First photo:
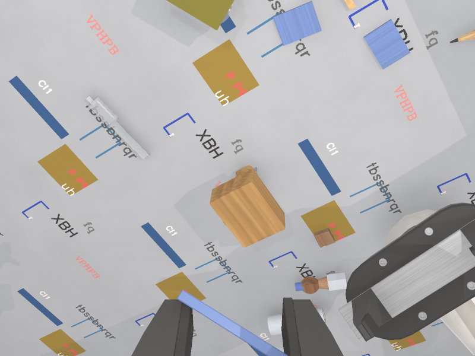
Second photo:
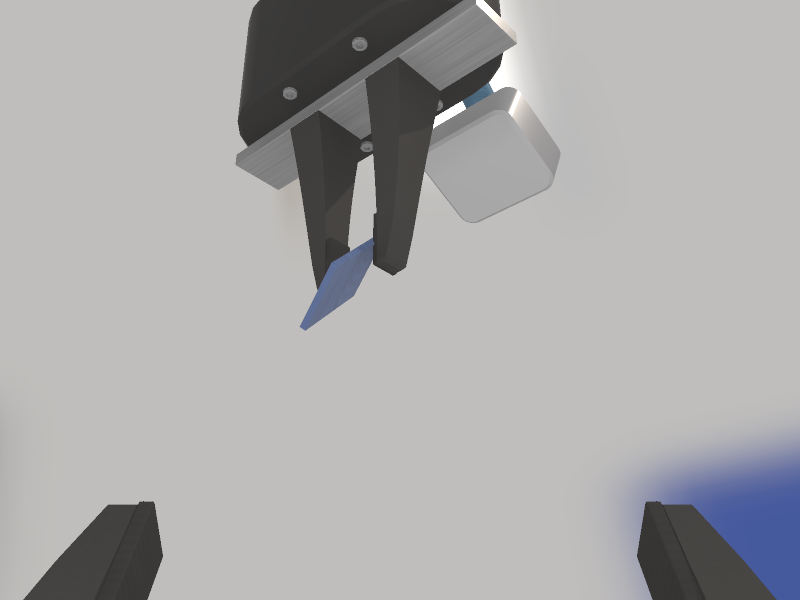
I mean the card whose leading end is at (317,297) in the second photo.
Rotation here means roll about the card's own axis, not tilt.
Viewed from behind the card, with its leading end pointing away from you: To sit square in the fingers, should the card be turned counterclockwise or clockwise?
Counterclockwise

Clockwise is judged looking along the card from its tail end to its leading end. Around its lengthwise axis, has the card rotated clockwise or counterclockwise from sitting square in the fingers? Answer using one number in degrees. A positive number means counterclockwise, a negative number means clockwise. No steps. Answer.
-31
